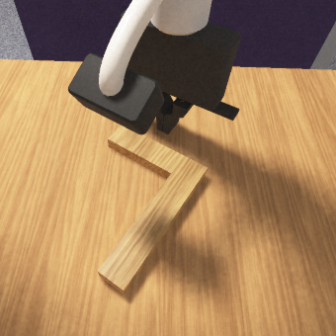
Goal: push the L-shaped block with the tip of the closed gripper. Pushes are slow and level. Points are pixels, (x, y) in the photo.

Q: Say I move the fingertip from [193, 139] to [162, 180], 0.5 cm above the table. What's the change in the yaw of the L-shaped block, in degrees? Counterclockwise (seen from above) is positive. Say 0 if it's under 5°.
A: 0

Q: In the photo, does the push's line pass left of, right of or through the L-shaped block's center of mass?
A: Through it

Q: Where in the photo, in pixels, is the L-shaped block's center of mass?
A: [152, 191]

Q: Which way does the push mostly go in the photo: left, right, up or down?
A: down
